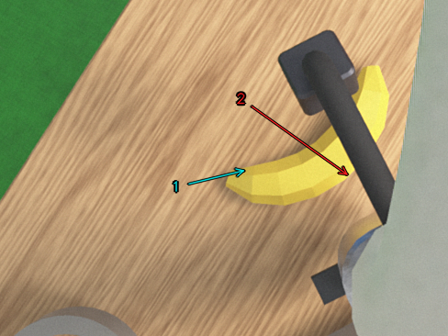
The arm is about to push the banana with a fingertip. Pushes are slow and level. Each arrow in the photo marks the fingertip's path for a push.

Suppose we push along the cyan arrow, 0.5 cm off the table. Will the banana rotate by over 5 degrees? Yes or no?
No
